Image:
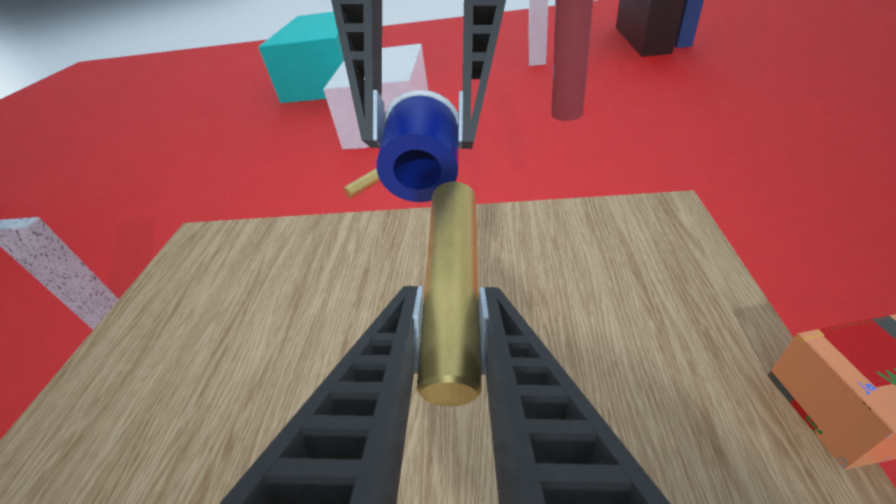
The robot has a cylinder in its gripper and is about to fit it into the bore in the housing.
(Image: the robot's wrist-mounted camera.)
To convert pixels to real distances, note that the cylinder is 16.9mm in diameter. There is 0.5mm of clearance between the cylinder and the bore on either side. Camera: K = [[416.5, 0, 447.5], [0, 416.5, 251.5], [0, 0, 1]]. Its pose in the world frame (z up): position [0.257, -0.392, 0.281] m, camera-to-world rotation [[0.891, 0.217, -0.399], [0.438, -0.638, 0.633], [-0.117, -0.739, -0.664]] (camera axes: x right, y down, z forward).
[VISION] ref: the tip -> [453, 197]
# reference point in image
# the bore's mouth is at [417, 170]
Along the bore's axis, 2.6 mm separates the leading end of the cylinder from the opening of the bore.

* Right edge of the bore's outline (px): [441, 172]
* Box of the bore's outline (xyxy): [393, 149, 441, 189]
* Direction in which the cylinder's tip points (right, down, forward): [0.03, -0.73, 0.68]
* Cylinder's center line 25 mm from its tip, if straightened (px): [453, 243]
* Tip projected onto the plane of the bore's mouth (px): [453, 193]
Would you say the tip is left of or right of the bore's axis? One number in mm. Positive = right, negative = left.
+14.4
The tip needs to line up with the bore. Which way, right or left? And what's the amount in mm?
14.4 mm left
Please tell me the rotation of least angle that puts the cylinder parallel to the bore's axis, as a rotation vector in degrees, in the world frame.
[-1, 0, 1]
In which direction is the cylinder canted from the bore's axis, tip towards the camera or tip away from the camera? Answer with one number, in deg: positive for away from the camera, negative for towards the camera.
-1
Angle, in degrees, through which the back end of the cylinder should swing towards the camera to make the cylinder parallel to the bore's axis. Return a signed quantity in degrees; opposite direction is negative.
+1
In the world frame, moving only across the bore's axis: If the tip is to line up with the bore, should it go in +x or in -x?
-x
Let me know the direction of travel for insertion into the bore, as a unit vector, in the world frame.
[-0.42, 0.91, 0.07]
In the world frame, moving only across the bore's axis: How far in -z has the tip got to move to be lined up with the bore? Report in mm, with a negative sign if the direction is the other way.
-11.8
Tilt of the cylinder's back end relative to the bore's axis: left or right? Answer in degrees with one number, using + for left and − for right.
0
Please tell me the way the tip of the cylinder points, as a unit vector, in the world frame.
[-0.41, 0.91, 0.09]
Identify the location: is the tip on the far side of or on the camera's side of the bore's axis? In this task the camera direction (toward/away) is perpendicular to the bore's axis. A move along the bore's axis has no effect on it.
Far side
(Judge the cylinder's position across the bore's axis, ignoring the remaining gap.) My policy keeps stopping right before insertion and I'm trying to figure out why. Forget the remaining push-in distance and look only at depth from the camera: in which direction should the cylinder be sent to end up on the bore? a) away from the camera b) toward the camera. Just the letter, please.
b
